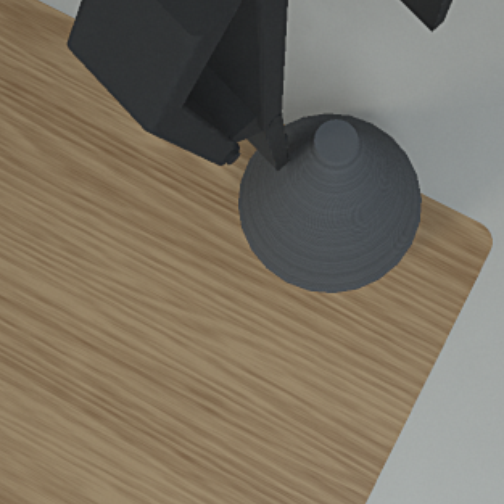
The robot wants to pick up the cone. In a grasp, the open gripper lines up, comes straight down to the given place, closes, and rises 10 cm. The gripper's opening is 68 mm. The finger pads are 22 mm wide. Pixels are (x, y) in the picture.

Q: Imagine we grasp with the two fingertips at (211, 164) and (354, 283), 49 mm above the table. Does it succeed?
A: No.
